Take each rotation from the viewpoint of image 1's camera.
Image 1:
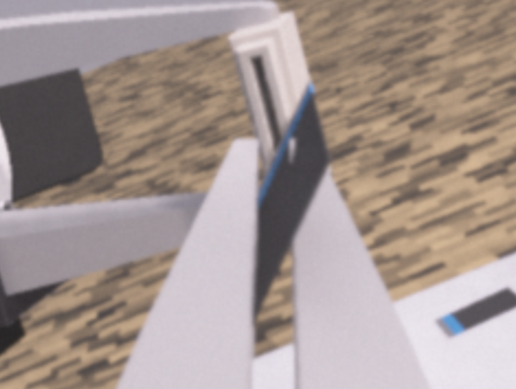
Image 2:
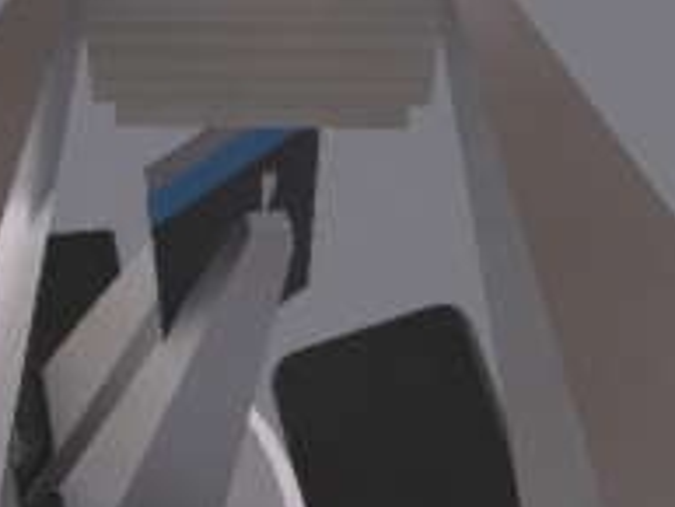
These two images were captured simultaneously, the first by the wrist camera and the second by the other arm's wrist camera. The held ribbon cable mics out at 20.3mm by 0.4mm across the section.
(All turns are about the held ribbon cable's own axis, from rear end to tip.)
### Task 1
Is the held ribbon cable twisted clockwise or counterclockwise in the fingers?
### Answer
Clockwise
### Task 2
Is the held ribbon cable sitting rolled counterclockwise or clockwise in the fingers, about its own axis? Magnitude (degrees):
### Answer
24 degrees clockwise
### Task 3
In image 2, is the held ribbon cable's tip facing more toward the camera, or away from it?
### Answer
Toward
